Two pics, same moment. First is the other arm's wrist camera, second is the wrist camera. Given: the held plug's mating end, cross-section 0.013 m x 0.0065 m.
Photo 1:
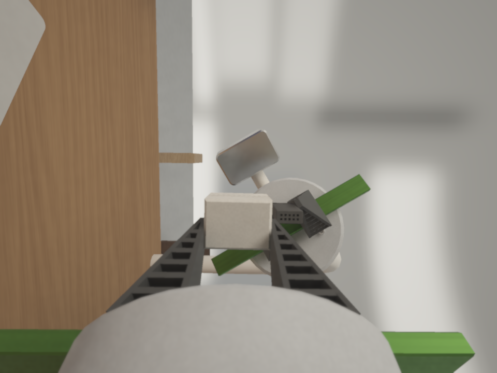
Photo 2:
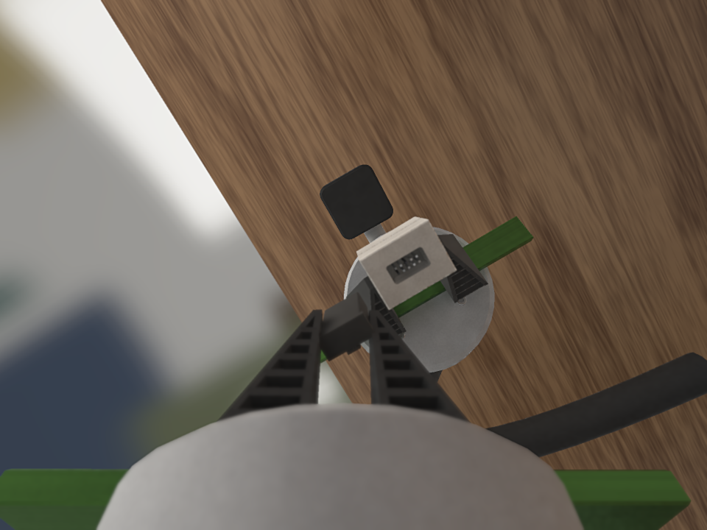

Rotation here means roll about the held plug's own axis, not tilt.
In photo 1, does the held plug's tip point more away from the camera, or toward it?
Toward

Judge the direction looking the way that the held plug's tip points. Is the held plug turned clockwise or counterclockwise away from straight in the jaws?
Counterclockwise

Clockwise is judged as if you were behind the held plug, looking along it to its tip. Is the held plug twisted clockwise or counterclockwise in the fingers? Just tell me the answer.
Counterclockwise
